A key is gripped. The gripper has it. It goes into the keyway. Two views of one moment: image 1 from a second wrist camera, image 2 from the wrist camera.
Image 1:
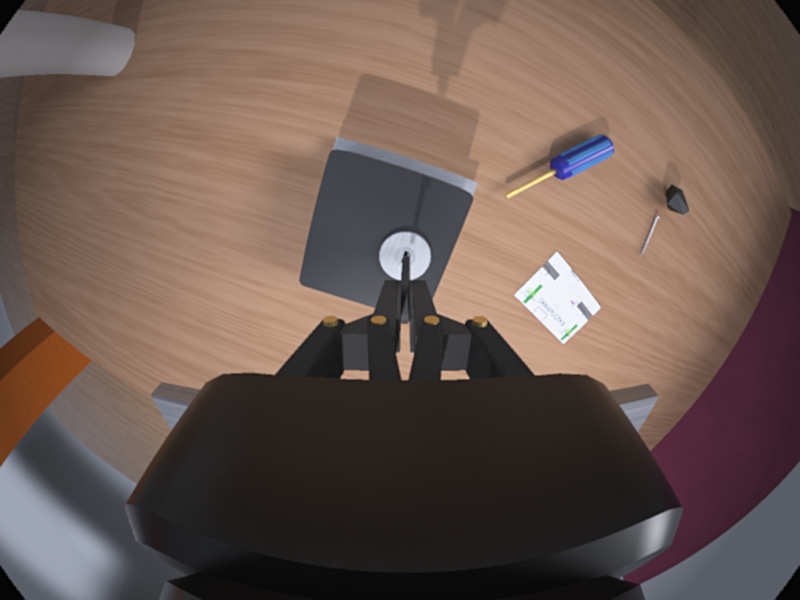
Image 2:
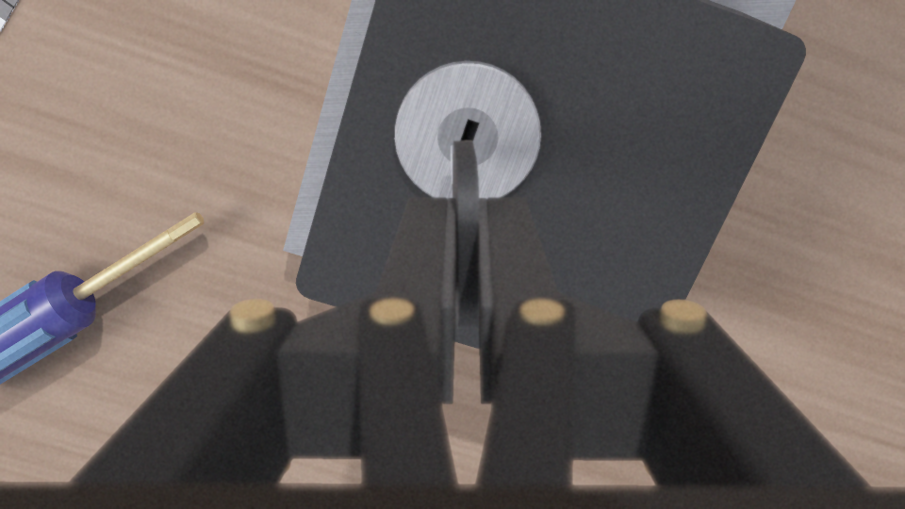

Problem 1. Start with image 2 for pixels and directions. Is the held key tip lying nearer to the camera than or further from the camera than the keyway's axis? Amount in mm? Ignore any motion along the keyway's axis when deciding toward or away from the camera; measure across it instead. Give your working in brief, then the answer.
Image 2: tip at [455, 158], keyway at [467, 137]
Image 1: tip at [409, 255], keyway at [404, 257]
Let g be the gap along the axis, d the offset away from image 2's camera, and s the offset to the right in image 2
s ≈ -2.7 mm
In image 2 it looks 4.2 mm out along the axis: 0.27 g + 0.96 d + 0.03 s = 4.2
In image 1 it looks -0.9 mm out along the axis: 0.32 g - 0.95 d + 0.04 s = -0.9
Solving: g = 5.9 mm, d = 2.8 mm
Answer: further, 2.8 mm
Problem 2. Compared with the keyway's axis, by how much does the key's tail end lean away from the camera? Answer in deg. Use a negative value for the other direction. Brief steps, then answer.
If it were straight, the key would be seen about 17° from end-on
It's seen about 15° from end-on
Its tail end leans 17 - 15 = 2° nearer to the camera, so its tip points further from the camera
Answer: -2
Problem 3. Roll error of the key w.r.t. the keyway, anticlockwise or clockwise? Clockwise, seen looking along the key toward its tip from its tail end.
anticlockwise
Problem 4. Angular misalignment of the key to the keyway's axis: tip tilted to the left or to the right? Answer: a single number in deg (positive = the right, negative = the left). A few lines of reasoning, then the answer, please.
Tip at [455, 158]
50 mm back along its center line: [466, 243]
If it were straight, that would be at [454, 251]
The difference has a component of 11.9 px to the right
At about 6.38 px/mm, that's 11.9 / 6.38 = 1.9 mm
Its tail end leans asin(1.9 / 50) = 2° that way, so its tip points to the left
Answer: -2
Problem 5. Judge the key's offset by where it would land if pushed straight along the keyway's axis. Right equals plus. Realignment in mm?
2.7 mm
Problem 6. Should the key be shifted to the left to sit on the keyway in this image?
No
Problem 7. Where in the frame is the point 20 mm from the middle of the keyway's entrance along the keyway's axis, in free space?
[468, 165]
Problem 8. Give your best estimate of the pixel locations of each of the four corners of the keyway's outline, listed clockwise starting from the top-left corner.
[467, 118], [479, 122], [467, 155], [456, 152]
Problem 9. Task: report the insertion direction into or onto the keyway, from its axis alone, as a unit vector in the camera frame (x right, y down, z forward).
[0.01, -0.40, 0.92]
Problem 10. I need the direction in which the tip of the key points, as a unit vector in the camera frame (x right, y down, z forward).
[-0.03, -0.37, 0.93]
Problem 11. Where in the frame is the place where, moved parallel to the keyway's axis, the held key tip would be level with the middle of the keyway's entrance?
[455, 150]
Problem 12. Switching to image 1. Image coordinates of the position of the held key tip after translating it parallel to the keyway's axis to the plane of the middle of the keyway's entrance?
[409, 252]
